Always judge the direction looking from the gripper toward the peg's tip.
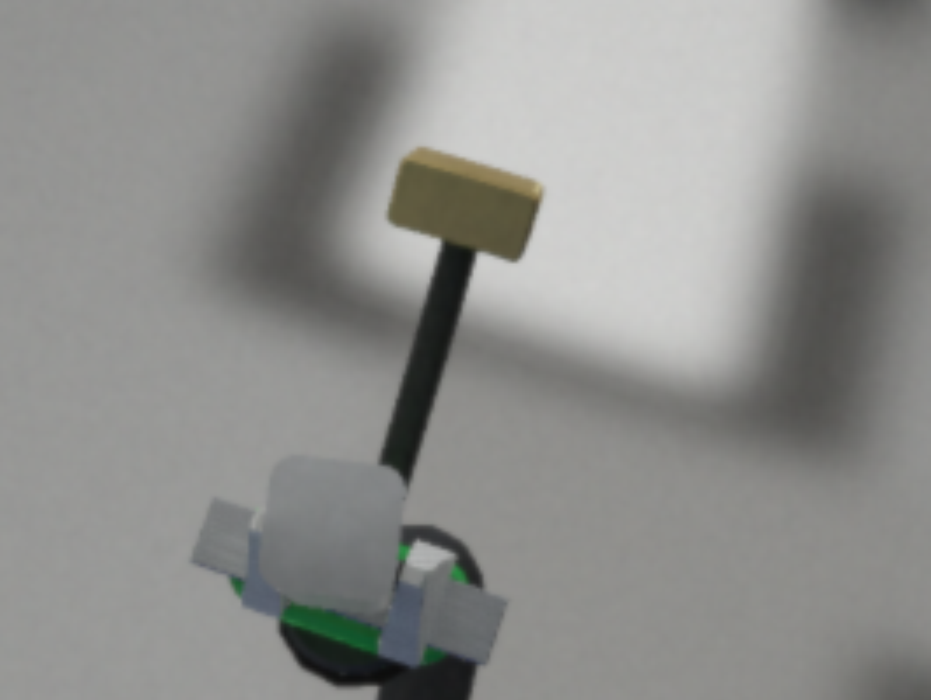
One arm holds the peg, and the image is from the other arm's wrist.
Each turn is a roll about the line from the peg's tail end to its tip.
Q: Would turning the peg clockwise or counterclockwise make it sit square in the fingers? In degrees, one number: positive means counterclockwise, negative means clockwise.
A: 12.2
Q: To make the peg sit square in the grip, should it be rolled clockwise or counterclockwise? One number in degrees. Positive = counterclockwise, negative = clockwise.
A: 12.2
